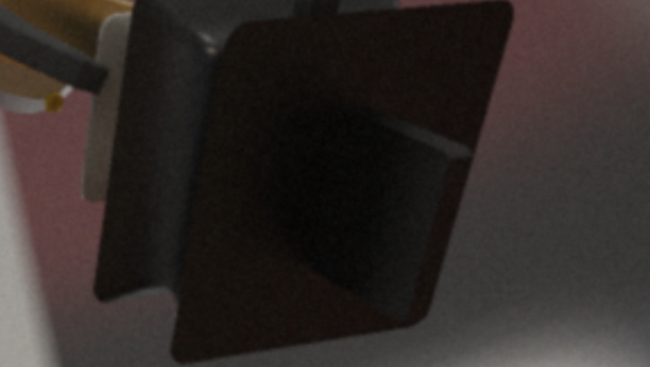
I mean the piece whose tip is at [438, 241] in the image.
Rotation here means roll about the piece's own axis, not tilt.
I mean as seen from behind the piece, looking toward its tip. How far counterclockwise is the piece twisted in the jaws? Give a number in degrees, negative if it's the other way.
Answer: -18

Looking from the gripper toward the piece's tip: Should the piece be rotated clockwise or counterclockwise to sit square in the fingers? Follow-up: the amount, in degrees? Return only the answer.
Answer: counterclockwise, 18 degrees

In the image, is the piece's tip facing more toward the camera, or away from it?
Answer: toward

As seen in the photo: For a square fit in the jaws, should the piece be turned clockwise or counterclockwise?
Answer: clockwise
